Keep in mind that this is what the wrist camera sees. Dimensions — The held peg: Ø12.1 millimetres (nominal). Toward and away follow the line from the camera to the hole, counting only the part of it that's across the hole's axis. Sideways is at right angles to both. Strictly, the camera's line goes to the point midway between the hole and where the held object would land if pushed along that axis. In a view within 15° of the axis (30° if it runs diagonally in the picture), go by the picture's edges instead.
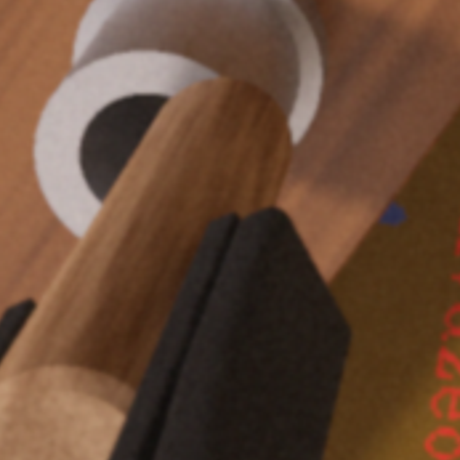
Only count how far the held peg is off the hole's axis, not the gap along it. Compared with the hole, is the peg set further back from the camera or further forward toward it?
Further forward

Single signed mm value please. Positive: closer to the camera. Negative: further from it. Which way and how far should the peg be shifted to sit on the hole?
-5

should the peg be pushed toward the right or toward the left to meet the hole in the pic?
toward the left

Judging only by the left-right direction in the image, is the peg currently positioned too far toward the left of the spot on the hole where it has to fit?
No

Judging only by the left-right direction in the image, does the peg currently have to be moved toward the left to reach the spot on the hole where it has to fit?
Yes

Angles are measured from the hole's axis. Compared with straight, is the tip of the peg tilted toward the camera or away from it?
The tip is tilted 7.4° away from the camera.
